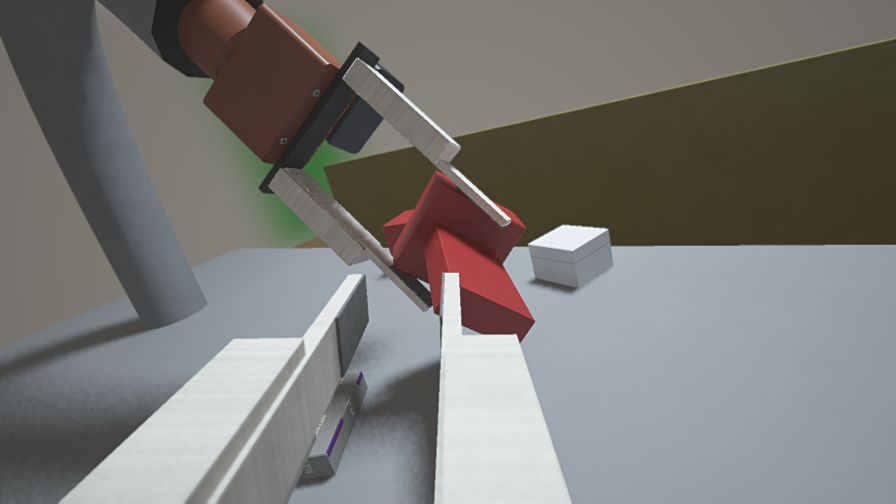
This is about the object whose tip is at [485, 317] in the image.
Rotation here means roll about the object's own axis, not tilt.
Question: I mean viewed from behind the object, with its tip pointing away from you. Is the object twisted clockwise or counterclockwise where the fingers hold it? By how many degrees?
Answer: Clockwise, 10 degrees
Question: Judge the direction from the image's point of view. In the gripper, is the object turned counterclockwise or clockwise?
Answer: Counterclockwise
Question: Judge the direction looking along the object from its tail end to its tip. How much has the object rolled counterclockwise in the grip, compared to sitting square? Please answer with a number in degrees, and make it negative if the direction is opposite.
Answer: -10
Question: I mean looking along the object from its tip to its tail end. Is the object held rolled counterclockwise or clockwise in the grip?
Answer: Counterclockwise
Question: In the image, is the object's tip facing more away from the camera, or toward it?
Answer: Toward
